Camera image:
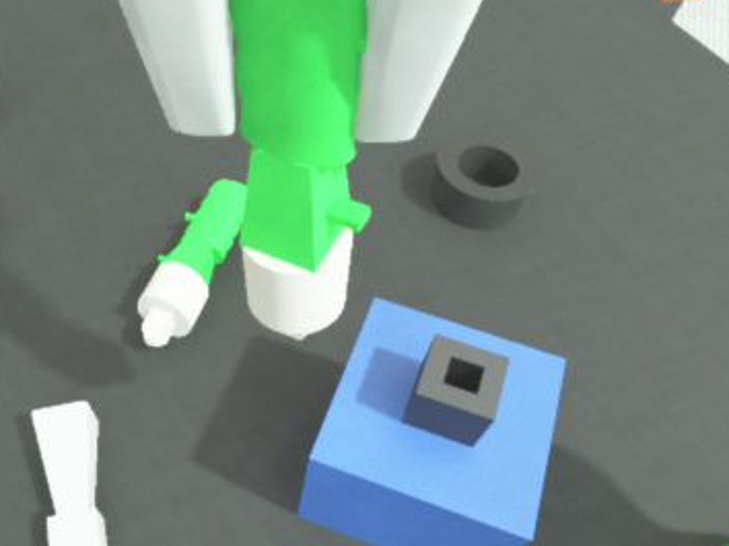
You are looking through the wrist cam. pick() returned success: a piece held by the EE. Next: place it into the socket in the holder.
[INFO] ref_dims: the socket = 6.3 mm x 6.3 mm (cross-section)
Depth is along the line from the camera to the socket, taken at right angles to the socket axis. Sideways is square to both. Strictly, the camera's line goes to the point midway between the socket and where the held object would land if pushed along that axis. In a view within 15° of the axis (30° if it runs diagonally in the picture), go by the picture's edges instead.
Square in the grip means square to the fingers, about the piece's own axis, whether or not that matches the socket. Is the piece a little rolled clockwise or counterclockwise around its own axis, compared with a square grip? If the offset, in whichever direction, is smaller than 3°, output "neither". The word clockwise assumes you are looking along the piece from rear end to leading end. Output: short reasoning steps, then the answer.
Across its leading end, its midline runs from (288, 328) to (303, 334)
Square in the fingers, that would run from (287, 330) to (304, 331)
So it's rolled about 26° clockwise
=> clockwise

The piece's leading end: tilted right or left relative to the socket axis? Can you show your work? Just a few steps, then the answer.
Leading end at (295, 331)
30 mm back along its center line: (296, 173)
If it were straight, that would be at (311, 173)
The difference has a component of 14.5 px left
At about 8.12 px/mm, that's 14.5 / 8.12 = 1.8 mm
Its rear end leans asin(1.8 / 30) = 3° that way, so its leading end points right
=> right
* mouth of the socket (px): (464, 375)
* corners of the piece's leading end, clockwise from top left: (292, 322), (307, 328), (299, 340), (284, 334)
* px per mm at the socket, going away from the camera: 4.5

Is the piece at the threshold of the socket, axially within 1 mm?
no
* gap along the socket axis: 5.3 mm
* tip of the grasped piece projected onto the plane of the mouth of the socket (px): (294, 349)
